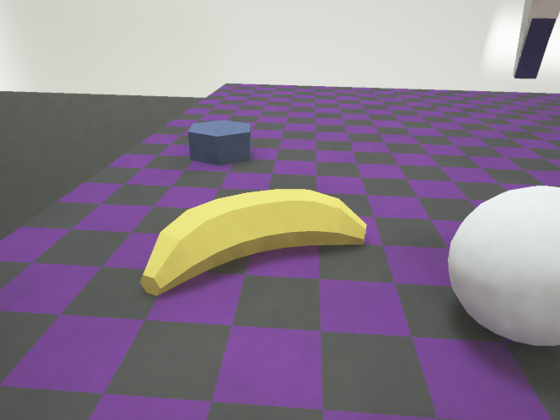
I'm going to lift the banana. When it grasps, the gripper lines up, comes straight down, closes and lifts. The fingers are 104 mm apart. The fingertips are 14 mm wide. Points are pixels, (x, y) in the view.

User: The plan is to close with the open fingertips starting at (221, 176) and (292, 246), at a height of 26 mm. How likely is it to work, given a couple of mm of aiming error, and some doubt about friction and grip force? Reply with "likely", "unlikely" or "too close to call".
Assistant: too close to call
